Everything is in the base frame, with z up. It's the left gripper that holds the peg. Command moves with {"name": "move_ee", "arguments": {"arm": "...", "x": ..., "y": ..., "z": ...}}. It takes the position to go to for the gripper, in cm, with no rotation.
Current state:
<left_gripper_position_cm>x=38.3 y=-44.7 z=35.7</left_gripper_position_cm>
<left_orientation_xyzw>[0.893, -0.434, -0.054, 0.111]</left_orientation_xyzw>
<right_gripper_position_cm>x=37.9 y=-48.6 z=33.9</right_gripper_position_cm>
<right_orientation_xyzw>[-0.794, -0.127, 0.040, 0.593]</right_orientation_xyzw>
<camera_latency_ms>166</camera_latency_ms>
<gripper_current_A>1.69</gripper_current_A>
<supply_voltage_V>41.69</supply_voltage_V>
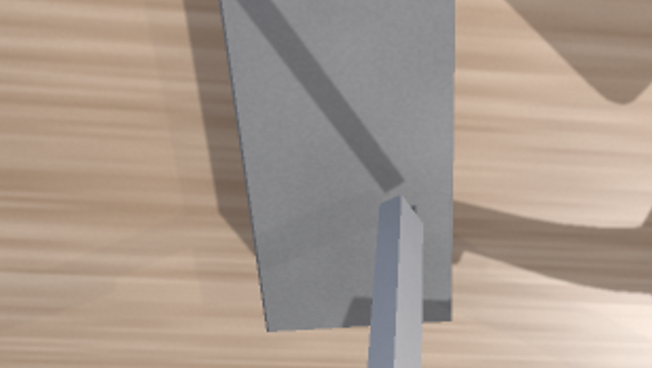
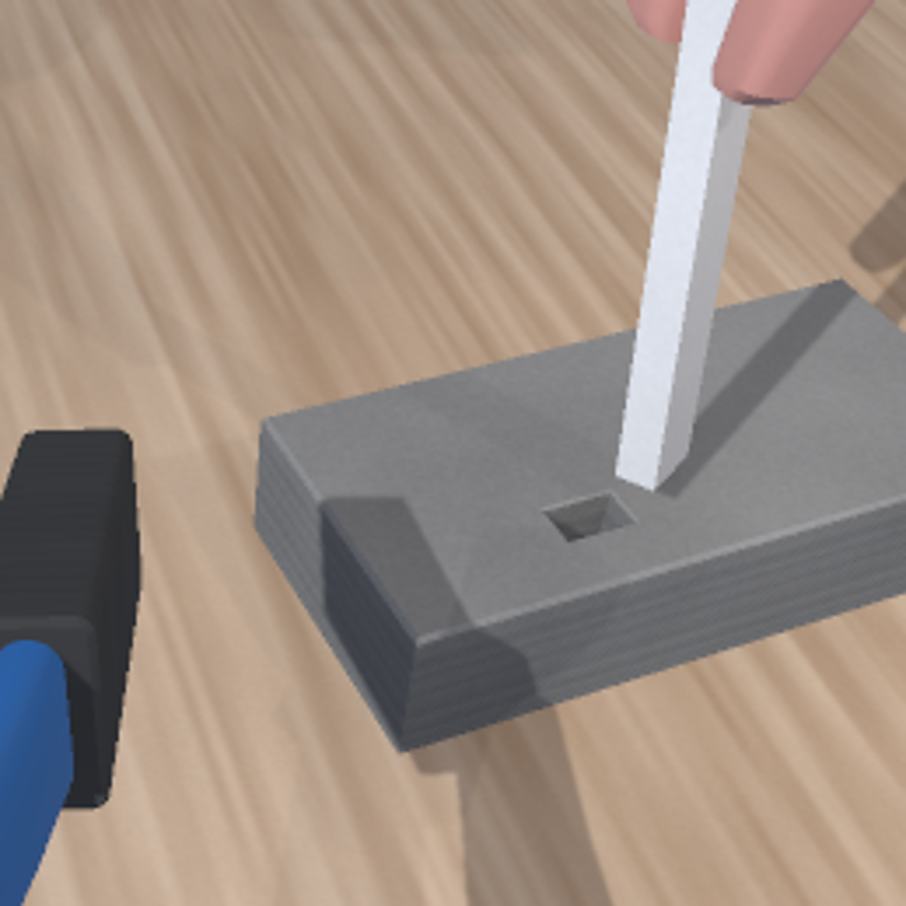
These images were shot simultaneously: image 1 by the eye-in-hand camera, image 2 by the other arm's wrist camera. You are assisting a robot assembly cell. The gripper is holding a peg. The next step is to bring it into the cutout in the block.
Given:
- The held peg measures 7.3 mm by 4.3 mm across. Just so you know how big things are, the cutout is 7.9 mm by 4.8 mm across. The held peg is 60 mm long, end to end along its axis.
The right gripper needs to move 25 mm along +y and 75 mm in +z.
{"name": "move_ee", "arguments": {"arm": "right", "x": 37.9, "y": -46.1, "z": 41.4}}

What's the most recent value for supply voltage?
41.69 V

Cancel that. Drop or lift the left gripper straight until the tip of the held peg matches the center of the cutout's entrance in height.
{"name": "move_ee", "arguments": {"arm": "left", "x": 38.3, "y": -44.7, "z": 35.2}}
